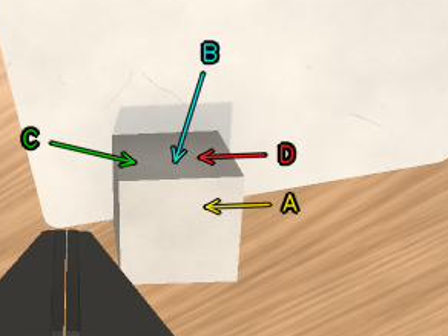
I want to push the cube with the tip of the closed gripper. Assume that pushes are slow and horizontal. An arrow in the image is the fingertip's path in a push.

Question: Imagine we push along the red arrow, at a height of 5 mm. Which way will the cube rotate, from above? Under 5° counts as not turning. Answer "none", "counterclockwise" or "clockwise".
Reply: counterclockwise
